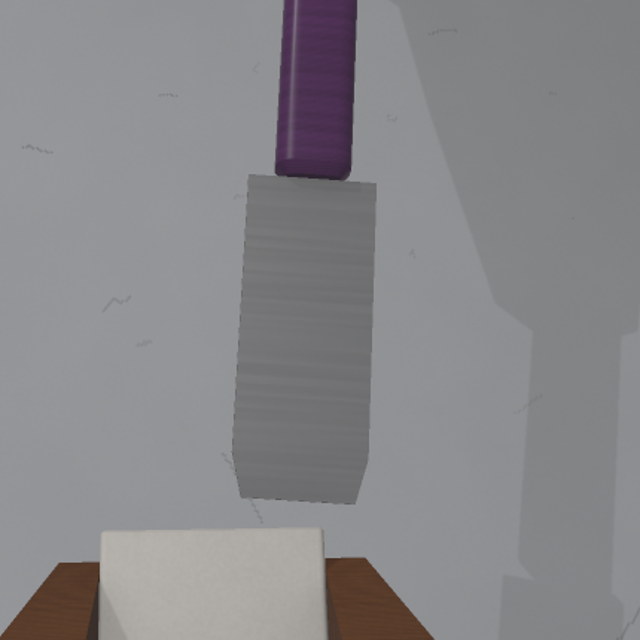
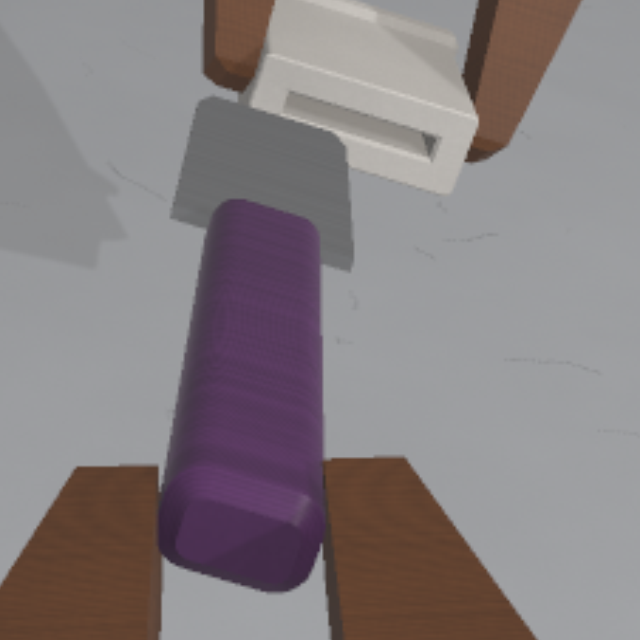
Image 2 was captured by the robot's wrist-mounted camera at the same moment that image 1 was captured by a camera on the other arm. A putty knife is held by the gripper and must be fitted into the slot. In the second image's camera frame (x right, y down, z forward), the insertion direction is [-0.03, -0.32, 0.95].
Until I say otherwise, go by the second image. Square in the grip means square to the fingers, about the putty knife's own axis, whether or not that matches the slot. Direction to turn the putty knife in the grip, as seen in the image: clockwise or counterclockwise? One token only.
counterclockwise
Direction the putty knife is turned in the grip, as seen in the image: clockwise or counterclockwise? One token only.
clockwise
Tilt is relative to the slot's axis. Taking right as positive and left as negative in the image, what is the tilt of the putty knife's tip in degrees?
2°
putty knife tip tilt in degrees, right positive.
2
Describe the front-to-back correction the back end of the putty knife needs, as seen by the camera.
Leaning away from the camera
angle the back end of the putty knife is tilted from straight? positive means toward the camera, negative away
+6°
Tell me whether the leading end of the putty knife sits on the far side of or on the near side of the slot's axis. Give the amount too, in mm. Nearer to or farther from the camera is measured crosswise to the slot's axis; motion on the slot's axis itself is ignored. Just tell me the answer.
6.2 mm to the near side
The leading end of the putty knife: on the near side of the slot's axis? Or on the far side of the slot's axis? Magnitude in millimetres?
6.2 mm to the near side
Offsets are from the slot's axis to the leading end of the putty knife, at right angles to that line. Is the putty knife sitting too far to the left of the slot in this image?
Yes
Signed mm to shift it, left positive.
-13.9 mm
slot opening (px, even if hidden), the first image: (212, 533)
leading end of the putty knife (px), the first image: (297, 500)
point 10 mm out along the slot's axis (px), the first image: (211, 476)
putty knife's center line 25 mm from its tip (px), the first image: (304, 362)
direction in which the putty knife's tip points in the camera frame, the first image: [-0.06, 0.97, -0.21]
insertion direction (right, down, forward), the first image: [0.02, 0.96, -0.29]
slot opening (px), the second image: (359, 127)
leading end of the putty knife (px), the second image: (271, 116)
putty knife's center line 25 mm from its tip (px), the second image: (268, 160)
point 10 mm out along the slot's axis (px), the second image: (364, 149)
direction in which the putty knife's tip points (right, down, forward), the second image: [0.02, -0.23, 0.97]
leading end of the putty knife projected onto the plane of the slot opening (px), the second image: (270, 104)
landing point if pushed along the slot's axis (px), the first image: (299, 532)
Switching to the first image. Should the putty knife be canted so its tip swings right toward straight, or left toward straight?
Right
